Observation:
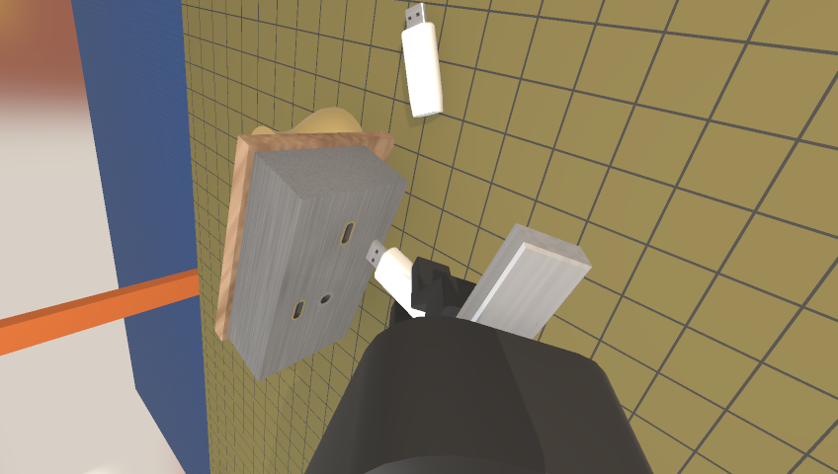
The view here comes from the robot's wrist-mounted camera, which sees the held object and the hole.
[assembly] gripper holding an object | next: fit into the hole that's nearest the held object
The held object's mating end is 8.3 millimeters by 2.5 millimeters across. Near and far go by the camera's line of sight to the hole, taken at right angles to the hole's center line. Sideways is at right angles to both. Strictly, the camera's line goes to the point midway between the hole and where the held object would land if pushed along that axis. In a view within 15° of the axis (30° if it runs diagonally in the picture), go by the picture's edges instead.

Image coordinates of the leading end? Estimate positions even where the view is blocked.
[371, 248]

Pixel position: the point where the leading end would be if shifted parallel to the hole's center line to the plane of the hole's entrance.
[353, 231]

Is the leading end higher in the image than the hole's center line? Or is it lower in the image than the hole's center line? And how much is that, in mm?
Higher, 1.9 mm

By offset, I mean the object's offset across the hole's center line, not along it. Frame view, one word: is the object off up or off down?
up

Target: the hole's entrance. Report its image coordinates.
[347, 233]

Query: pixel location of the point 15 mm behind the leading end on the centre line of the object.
[401, 278]

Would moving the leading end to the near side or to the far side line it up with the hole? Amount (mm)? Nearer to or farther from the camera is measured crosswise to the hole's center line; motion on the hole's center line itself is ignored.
Near side, 1.8 mm

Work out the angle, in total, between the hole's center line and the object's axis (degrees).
1 degree
